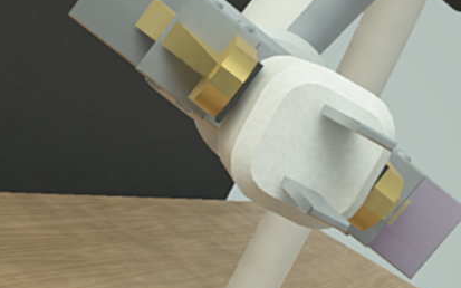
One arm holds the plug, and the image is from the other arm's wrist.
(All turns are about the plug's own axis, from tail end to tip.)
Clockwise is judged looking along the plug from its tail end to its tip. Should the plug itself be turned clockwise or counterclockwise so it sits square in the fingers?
Counterclockwise
